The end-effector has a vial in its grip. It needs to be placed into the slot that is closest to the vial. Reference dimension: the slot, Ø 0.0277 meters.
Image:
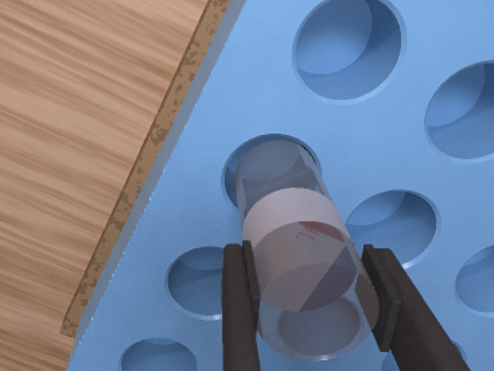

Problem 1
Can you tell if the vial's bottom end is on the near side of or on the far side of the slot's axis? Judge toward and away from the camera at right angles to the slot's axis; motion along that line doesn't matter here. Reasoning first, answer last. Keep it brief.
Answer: Tip at (275, 177), slot at (271, 180)
Gap along the axis ≈ 0.2 mm
Pushed straight in, it lands at (275, 176)
Its miss has a component of 2.9 px to the near side
Scale that way ≈ 3.02 px/mm
Offset = 2.9 / 3.02 = 1.0 mm
=> Near side
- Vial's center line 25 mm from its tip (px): (287, 219)
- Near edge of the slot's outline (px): (258, 139)
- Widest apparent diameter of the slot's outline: 94 px
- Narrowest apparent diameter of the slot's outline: 82 px
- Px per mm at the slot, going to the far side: 3.0
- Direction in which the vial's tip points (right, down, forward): [0.04, -0.46, 0.89]
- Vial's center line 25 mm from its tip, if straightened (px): (288, 219)
